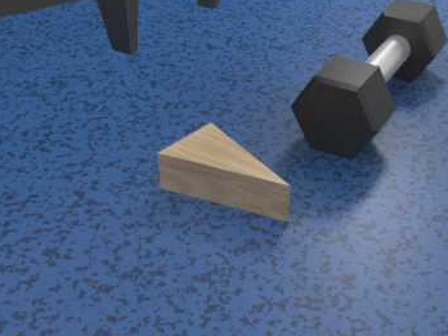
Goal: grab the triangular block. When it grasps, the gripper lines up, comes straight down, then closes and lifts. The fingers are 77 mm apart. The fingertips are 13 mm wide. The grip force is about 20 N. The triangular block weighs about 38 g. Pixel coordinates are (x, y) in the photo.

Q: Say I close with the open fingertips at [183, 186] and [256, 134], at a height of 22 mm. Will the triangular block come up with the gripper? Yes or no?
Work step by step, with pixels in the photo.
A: Way in: clear.
The fingers overlap it by 6 mm from their tips.
Width at the pads: 37 mm
Once gripped, the pads press on it about 15° from head-on.
Weight: about 38 g
Center of mass: [218, 170], 1 mm horizontally from the middle of where it's gripped
The pads can hold that.
Answer: Yes
